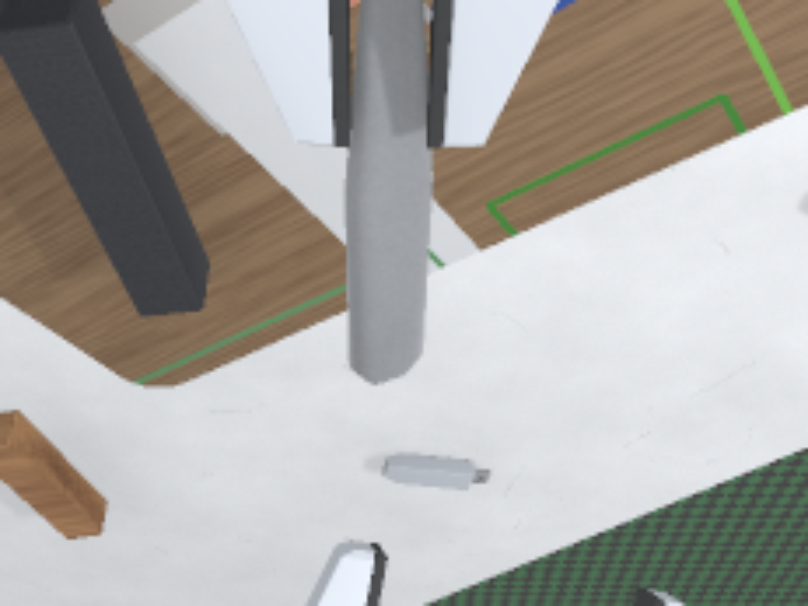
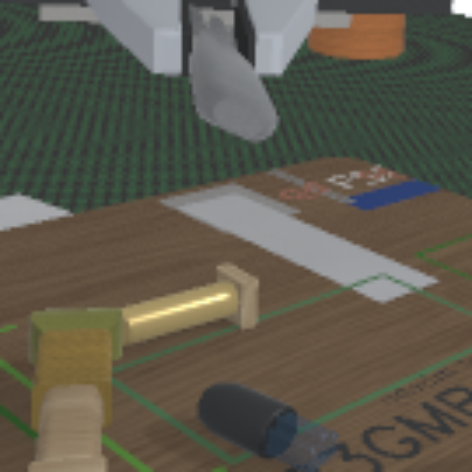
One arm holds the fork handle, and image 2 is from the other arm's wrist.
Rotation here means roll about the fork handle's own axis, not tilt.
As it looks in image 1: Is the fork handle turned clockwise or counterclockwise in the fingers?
counterclockwise

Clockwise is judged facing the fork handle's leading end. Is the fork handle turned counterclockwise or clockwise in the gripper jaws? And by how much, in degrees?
clockwise, 25°

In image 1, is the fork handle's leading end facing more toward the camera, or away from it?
away

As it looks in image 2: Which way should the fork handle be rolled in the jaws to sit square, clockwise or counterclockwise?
counterclockwise
